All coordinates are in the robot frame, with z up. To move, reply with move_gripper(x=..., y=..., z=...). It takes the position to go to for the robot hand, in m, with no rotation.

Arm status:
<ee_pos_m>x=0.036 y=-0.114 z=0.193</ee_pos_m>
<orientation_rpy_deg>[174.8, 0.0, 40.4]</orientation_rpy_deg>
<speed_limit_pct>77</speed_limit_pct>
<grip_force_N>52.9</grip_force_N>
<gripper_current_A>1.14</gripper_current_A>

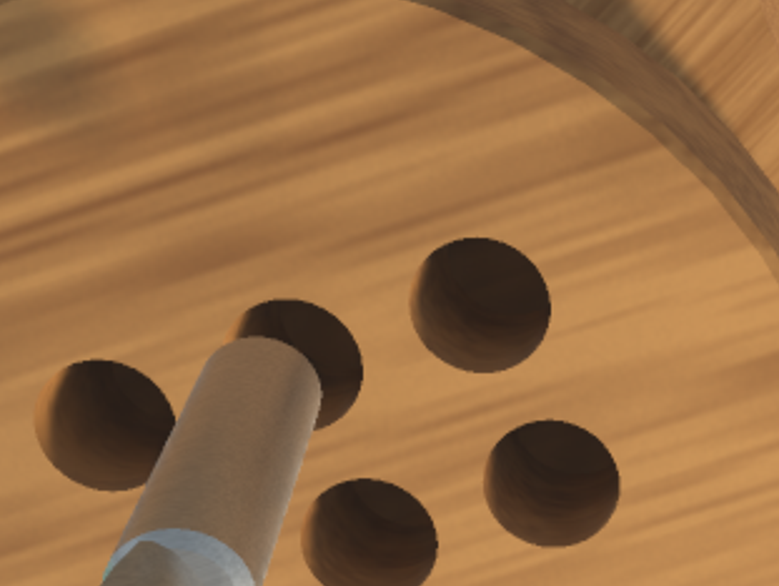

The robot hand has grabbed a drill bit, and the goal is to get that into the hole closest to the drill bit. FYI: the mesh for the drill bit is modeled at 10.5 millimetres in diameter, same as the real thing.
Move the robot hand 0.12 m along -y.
move_gripper(x=0.036, y=-0.234, z=0.193)
